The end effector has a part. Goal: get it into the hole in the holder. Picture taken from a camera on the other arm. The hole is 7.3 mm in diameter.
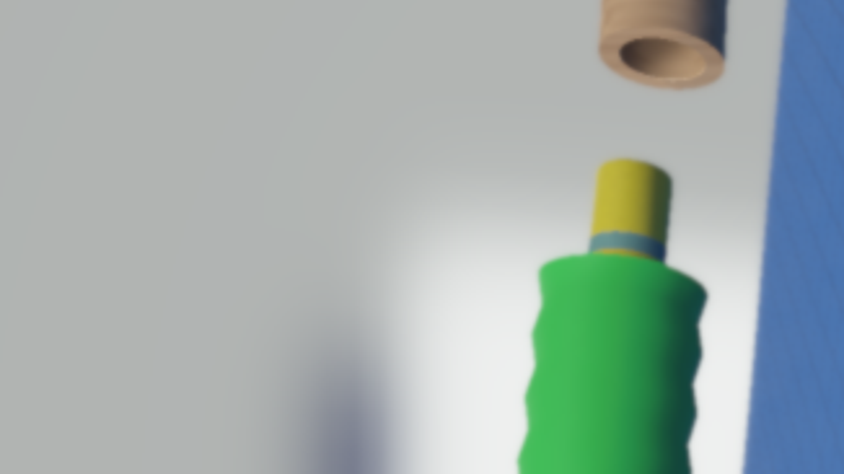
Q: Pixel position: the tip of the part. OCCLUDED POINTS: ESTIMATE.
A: (635, 175)

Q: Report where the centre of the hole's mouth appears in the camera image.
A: (662, 59)

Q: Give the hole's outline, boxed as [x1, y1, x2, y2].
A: [620, 38, 704, 80]

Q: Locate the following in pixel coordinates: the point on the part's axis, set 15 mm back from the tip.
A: (620, 331)

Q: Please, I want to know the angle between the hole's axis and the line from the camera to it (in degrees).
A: 62

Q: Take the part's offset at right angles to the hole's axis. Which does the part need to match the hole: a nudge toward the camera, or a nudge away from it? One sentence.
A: It needs a nudge toward the camera.

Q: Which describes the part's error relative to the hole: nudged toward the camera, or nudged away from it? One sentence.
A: It's nudged away from the camera.

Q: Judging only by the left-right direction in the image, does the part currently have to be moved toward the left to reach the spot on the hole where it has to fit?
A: No

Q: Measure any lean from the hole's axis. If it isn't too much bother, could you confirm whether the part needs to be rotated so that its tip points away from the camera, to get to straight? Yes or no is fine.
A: No

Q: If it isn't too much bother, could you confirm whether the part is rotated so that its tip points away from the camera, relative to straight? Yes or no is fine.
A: Yes
